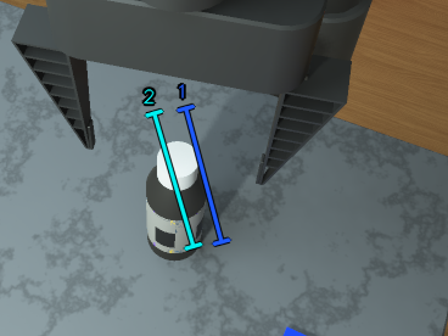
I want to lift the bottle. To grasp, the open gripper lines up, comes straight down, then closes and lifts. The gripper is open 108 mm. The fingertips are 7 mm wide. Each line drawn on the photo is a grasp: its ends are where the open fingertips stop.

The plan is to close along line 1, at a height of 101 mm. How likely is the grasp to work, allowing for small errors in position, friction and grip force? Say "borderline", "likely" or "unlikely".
unlikely
